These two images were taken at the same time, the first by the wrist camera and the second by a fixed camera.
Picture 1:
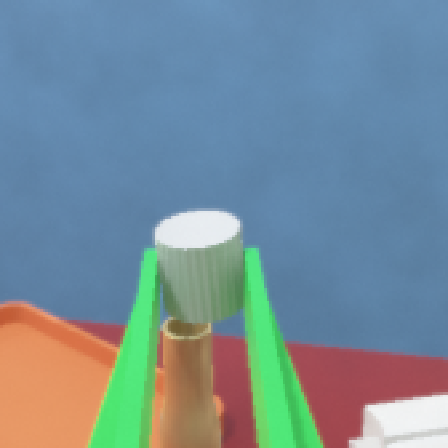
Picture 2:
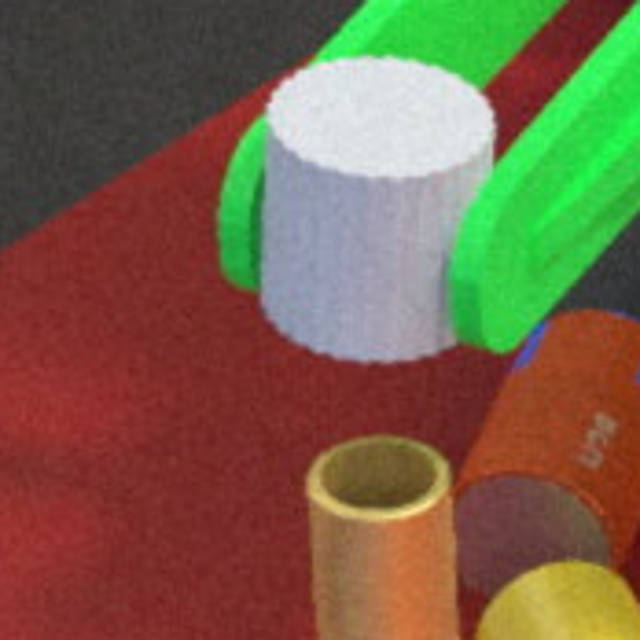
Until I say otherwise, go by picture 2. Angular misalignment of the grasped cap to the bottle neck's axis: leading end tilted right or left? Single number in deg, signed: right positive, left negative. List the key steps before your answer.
Leading end at [372, 299]
10 mm back along its center line: [377, 181]
If it were straight, that would be at [365, 180]
The difference has a component of 12.5 px right
At about 14.24 px/mm, that's 12.5 / 14.24 = 0.9 mm
Its back end leans asin(0.9 / 10) = 5° that way, so its leading end points left
So: -5
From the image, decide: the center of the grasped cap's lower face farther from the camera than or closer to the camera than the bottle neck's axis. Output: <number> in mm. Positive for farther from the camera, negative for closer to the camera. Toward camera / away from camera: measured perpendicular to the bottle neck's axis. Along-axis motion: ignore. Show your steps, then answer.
Picture 2: leading end at [372, 299], bottle neck at [378, 475]
Picture 1: leading end at [205, 301], bottle neck at [186, 326]
Let g be the gap along the axis, d the offset away from picture 2's camera, and s the offset to the right in picture 2
s ≈ 0.3 mm
In picture 2 it looks 12.7 mm out along the axis: 0.81 g + 0.58 d = 12.7
In picture 1 it looks 4.6 mm out along the axis: 0.86 g - 0.45 d - 0.24 s = 4.6
Solving: g = 9.8 mm, d = 8.3 mm
So: 8.3
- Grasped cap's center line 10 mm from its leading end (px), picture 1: [200, 254]
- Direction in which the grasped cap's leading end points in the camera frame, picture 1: [0.10, 0.90, 0.43]
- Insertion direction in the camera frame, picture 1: [0.01, 0.92, 0.40]
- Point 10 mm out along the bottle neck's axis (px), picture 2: [371, 360]
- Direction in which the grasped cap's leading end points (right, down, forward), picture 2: [-0.09, 0.79, 0.61]
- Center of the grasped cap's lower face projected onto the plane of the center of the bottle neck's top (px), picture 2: [378, 409]
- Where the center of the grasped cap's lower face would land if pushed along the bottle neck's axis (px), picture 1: [205, 344]
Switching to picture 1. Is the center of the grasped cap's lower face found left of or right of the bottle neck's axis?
Right
